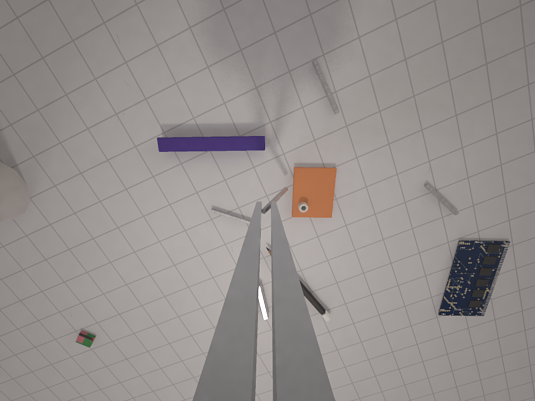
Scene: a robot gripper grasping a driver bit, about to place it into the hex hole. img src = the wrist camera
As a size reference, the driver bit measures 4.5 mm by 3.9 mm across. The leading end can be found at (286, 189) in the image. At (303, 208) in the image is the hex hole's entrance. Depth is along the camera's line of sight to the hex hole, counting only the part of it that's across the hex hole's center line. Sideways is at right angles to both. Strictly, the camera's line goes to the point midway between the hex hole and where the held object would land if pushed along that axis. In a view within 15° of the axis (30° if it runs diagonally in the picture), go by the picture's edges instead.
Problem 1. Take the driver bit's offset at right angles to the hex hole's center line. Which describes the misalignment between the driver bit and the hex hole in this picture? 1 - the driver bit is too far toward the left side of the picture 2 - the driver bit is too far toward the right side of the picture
1
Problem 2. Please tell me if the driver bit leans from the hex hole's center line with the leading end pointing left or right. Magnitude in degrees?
right, 27°
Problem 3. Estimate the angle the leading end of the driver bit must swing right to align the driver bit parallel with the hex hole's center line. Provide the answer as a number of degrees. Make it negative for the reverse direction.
-27
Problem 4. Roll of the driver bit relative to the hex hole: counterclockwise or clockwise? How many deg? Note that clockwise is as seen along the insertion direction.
Unclear from this view: somewhere between 43° clockwise and 10° counterclockwise. A closer look or another angle would help.
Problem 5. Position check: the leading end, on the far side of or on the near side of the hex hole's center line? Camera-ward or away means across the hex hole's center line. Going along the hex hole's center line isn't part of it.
near side
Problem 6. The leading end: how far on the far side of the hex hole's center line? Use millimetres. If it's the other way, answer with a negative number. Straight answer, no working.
-24.9
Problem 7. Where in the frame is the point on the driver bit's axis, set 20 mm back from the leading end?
(277, 197)
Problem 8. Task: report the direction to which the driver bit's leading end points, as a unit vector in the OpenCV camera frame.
[0.43, -0.40, 0.81]
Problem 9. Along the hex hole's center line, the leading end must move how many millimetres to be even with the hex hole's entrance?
Unclear from this far: probably 0 to 10 mm. A closer look would settle it.
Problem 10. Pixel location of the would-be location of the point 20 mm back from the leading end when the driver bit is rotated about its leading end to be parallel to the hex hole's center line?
(287, 194)
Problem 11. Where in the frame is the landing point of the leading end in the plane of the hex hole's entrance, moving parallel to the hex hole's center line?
(285, 188)
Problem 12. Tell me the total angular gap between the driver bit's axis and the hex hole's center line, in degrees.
27°
